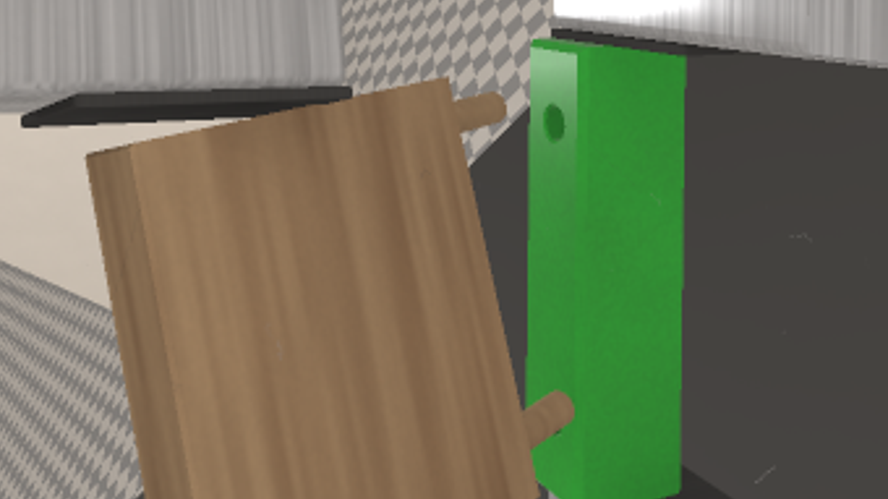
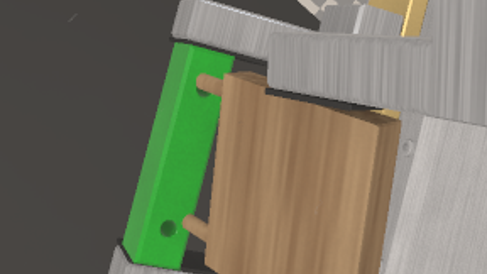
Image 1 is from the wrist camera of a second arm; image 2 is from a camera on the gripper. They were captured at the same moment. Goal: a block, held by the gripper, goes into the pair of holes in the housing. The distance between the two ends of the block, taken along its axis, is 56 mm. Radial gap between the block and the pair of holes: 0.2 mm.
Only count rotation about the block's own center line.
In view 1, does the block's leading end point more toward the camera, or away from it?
Away

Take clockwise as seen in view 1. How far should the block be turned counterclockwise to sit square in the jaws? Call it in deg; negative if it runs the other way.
-2

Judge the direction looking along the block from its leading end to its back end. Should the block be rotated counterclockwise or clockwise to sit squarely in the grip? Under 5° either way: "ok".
ok

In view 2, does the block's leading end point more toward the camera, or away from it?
Away
